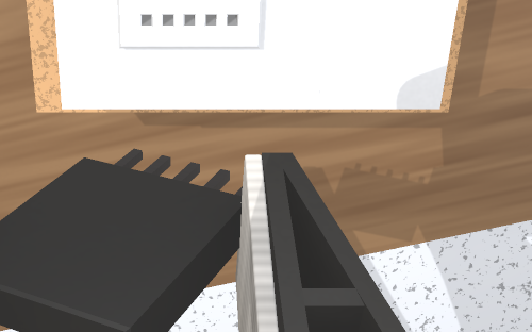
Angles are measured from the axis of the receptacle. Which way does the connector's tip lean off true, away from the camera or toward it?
Toward

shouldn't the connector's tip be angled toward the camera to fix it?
no

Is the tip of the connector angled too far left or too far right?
Too far right
